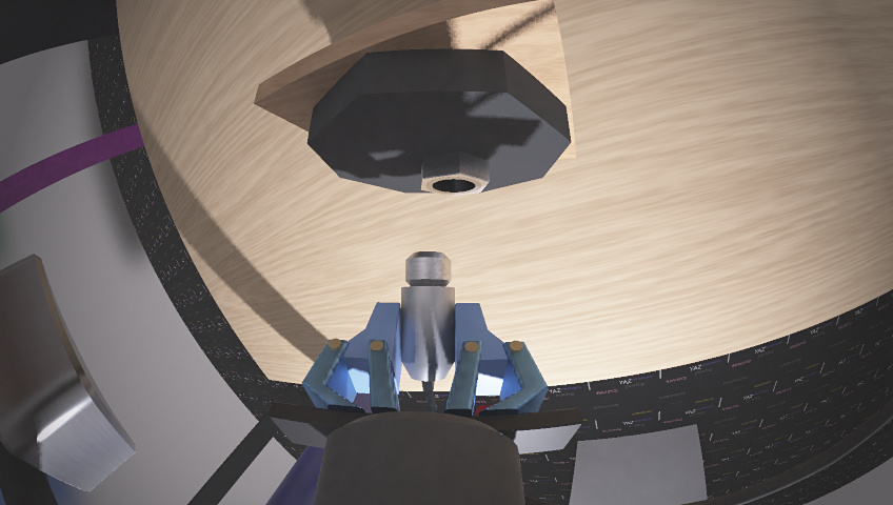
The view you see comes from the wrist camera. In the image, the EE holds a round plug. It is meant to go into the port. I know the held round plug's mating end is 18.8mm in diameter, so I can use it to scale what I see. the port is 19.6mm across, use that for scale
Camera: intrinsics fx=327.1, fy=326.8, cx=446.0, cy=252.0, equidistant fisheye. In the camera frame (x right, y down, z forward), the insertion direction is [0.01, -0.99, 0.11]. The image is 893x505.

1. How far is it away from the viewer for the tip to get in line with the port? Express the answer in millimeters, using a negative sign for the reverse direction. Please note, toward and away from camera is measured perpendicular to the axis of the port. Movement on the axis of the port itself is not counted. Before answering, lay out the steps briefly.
Tip at [428, 253], port at [453, 186]
Gap along the axis ≈ 31.6 mm
Pushed straight in, it lands at [429, 180]
Its miss has a component of 4.8 px toward the viewer
Scale that way ≈ 0.71 px/mm
Offset = 4.8 / 0.71 = 6.8 mm
=> 6.8

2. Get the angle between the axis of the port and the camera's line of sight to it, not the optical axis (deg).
72°

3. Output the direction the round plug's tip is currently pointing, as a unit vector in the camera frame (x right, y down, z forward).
[0.00, -0.99, 0.17]

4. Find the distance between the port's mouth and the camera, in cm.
14.8 cm

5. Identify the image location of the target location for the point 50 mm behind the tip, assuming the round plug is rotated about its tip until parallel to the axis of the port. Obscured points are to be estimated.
[427, 373]

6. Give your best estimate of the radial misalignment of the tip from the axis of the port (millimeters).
12.6 mm
